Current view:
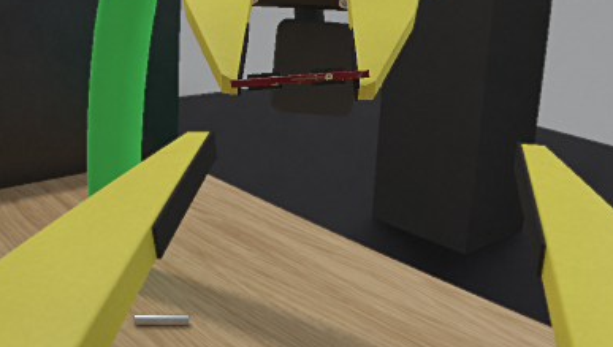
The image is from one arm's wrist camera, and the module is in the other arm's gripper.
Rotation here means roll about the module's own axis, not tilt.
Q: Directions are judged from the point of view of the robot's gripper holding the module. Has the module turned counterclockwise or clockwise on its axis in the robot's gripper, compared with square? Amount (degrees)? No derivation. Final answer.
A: Clockwise, 7°

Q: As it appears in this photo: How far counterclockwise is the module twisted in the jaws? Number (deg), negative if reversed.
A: 7

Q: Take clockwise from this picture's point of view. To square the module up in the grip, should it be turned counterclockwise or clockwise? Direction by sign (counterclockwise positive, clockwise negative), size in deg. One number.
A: -7
